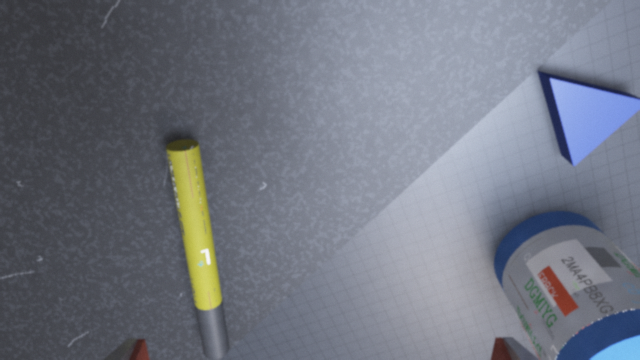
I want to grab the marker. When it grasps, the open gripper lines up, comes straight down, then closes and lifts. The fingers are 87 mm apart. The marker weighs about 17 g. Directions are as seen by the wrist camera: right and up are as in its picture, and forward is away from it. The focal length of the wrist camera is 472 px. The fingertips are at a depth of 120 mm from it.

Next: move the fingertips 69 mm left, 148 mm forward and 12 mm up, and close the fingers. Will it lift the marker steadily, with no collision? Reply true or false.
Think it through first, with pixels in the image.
Open fingertips: [121, 236] and [274, 235]
Their height above the table: 2 mm
Way in: clear.
The fingers overlap it by 14 mm from their tips.
Width at the pads: 15 mm
Once gripped, the pads press on it head-on.
Weight: about 17 g
Center of mass: [201, 259], 12 mm horizontally from the middle of where it's gripped
The pads can hold that.
Answer: true

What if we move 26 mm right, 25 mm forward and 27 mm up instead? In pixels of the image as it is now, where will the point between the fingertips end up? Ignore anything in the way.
[405, 233]

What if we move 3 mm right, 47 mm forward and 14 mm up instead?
[328, 264]

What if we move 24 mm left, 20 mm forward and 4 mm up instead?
[240, 315]

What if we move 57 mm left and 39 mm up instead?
[95, 198]

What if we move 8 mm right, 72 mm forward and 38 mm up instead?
[339, 195]
